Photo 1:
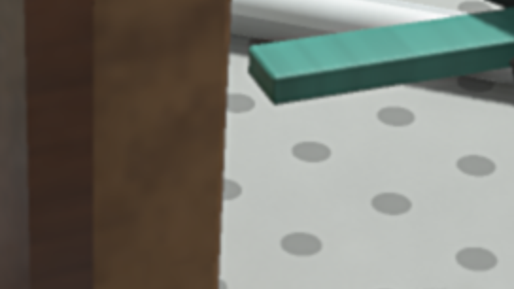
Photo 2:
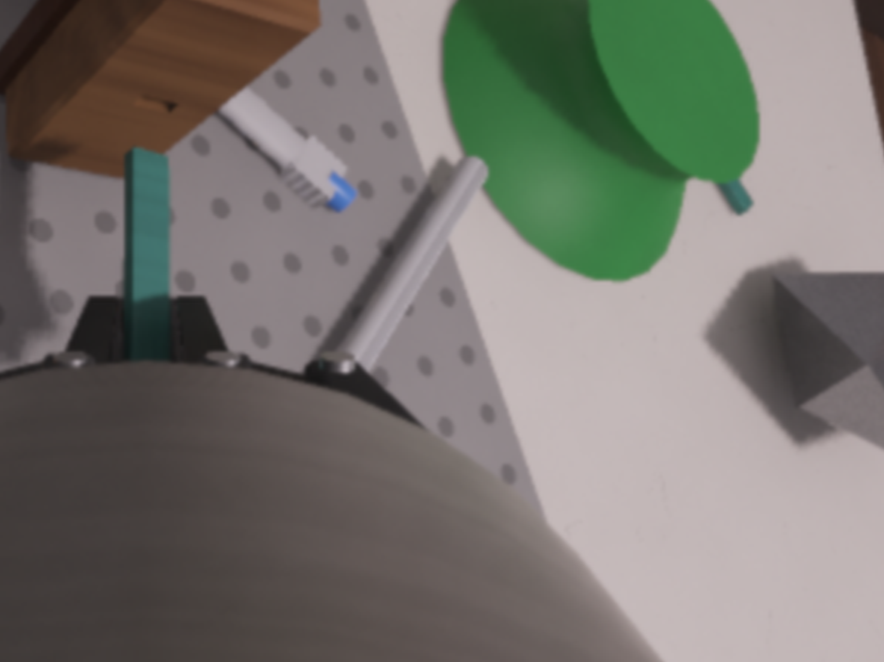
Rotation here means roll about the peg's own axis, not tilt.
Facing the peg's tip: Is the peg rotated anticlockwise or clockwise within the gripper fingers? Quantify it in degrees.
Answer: 31° anticlockwise
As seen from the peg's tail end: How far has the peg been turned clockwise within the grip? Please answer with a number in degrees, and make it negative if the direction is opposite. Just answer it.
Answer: +31
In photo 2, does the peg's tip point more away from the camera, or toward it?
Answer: Away
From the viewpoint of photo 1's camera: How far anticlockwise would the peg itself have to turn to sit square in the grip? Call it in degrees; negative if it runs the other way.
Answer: -31
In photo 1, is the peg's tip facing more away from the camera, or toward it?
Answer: Toward
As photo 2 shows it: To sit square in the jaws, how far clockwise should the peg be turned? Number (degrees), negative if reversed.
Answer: -31
